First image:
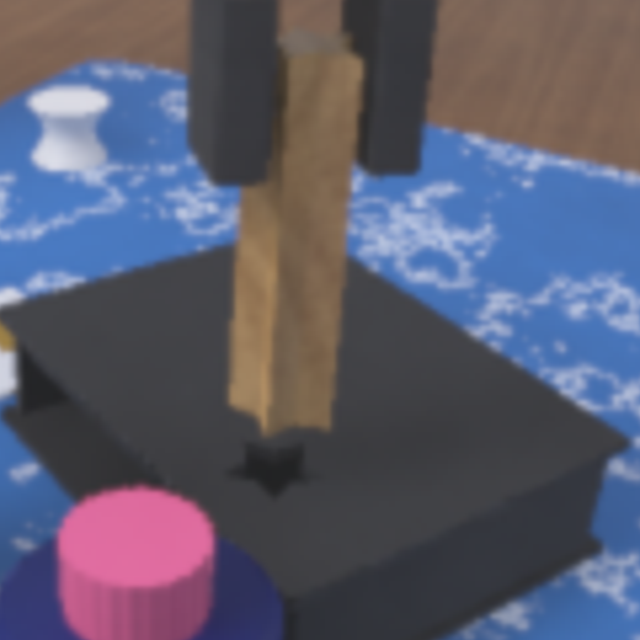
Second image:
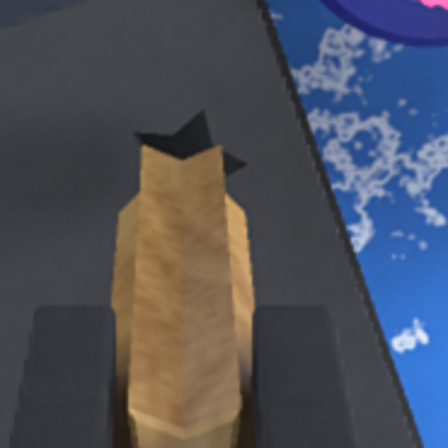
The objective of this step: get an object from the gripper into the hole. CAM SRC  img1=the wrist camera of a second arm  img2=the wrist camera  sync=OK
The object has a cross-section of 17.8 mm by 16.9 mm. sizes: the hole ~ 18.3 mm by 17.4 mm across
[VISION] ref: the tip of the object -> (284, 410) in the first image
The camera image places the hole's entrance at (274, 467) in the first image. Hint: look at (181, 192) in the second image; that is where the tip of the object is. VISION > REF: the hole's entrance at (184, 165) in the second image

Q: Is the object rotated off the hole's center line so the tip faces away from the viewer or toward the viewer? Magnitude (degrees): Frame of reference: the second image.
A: 0 degrees
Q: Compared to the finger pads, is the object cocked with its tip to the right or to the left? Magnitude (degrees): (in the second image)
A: 0 degrees
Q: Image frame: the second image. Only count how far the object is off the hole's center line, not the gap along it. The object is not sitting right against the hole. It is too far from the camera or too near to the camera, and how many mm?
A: Too near to the camera, by 1.8 mm.
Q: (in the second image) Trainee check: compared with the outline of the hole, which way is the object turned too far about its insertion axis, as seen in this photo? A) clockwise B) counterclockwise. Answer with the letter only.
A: A
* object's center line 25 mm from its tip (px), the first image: (293, 282)
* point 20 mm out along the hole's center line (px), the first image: (281, 372)
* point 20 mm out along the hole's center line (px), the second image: (184, 226)
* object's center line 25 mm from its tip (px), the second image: (182, 279)
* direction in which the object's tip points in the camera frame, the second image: [-0.01, -0.26, 0.96]
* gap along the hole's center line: 13.3 mm
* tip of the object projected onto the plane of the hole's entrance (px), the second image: (182, 154)
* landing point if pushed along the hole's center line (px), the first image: (279, 473)
